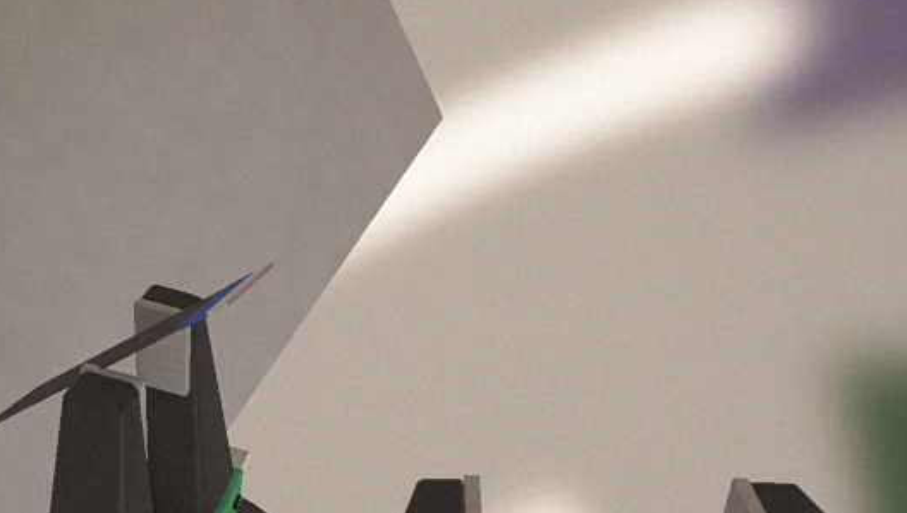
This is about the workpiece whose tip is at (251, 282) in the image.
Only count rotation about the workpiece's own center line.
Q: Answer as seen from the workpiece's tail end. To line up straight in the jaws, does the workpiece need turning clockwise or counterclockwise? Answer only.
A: clockwise
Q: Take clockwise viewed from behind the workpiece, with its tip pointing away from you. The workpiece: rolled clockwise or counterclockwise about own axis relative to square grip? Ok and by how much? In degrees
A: 12° counterclockwise
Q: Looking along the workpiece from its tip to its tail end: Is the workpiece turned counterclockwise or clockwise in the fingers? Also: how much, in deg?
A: 12° clockwise
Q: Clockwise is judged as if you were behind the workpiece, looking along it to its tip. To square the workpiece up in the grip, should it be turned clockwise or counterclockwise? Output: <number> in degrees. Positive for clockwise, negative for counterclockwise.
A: 12
